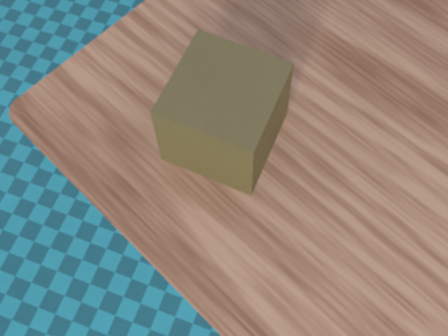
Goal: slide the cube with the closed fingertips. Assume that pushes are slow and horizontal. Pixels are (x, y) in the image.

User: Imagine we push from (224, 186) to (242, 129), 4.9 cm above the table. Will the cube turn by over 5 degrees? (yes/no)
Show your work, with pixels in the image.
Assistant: In the image, it goes mostly up.
The center of mass is at (224, 113). Projected to the push's height, it's at (224, 97).
The push's line passes right of the center of mass.
Pushing up, right of the center of mass, turns it counterclockwise.
Answer: yes
